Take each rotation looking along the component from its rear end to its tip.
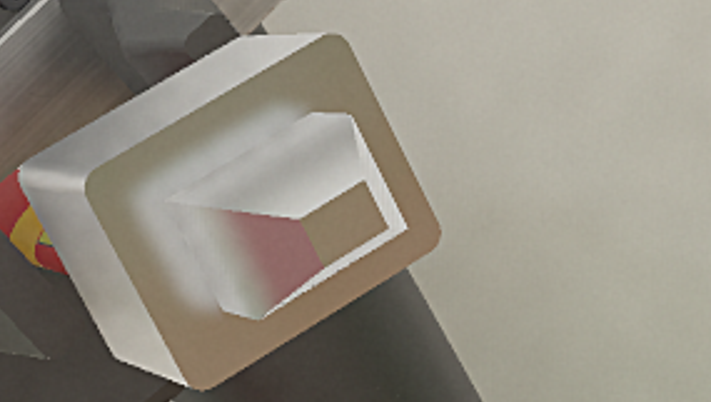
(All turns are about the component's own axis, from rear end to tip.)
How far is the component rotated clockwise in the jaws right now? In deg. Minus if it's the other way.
-14
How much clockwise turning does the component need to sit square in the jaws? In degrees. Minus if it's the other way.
14
